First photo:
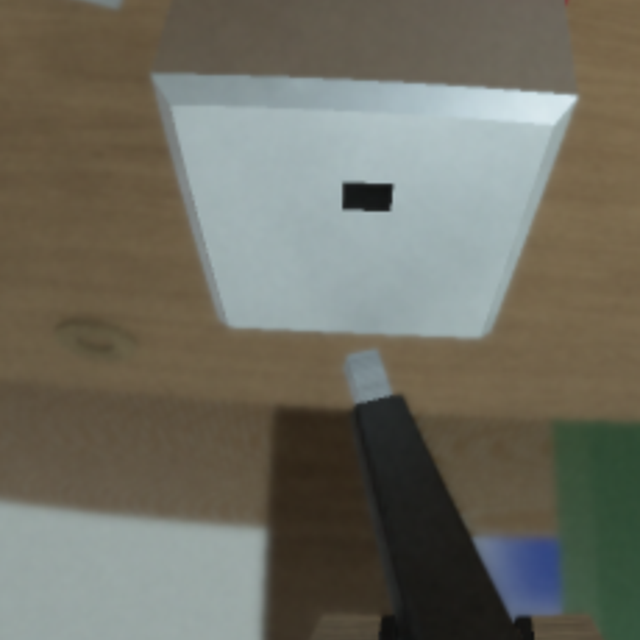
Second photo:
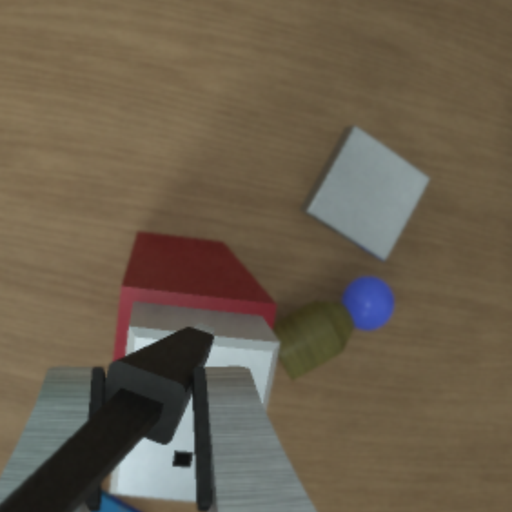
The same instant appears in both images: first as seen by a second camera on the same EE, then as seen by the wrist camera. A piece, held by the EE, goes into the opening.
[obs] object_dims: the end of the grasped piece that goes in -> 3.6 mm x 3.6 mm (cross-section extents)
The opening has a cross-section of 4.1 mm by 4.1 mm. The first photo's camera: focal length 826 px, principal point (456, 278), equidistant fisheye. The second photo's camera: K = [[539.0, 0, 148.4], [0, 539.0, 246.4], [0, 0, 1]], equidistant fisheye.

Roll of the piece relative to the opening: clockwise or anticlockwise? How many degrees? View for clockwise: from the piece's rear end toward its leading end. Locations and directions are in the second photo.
7 deg clockwise
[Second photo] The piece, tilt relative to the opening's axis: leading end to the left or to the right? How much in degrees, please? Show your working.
Leading end at (204, 334)
50 mm back along its center line: (98, 446)
If it were straight, that would be at (242, 471)
The difference has a component of 139.8 px to the left
At about 9.02 px/mm, that's 139.8 / 9.02 = 15.5 mm
Its rear end leans asin(15.5 / 50) = 18° that way, so its leading end points to the right
Answer: 18 deg right
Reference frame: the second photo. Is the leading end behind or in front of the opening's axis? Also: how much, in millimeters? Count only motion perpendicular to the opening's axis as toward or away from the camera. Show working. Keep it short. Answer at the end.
The second photo: leading end at (204, 334), opening at (182, 459)
The first photo: leading end at (359, 358), opening at (367, 197)
Let g be the gap along the axis, d the offset away from the second photo's camera, and s the offset to the right in the second photo
s ≈ 8.3 mm
In the second photo it looks -24.0 mm out along the axis: 0.52 g + 0.85 d - 0.06 s = -24.0
In the first photo it looks 18.2 mm out along the axis: 0.83 g - 0.54 d + 0.16 s = 18.2
Solving: g = 1.7 mm, d = -28.7 mm
Answer: 28.7 mm in front
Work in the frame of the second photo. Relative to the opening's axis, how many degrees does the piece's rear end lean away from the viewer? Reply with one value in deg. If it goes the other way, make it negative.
-5
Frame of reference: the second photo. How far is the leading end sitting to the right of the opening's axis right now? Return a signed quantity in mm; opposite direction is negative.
8.3
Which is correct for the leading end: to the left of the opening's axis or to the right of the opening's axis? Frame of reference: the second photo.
right
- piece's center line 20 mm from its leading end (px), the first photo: (415, 523)
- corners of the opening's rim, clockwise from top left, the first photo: (342, 181), (393, 184), (390, 212), (342, 209)
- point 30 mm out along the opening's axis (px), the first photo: (354, 566)
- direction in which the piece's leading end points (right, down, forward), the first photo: [-0.33, -0.84, 0.42]
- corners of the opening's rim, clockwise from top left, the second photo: (174, 450), (193, 452), (190, 467), (172, 466)
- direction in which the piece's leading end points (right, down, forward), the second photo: [0.33, -0.11, 0.94]
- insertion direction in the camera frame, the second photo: [0.01, -0.15, 0.99]
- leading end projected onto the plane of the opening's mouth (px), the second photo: (203, 331)
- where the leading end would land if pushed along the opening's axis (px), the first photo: (360, 343)
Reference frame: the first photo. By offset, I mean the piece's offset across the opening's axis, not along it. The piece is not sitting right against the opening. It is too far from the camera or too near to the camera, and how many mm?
Too far from the camera, by 29.9 mm.
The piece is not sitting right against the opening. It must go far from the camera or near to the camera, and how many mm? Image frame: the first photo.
Near to the camera, by 29.9 mm.
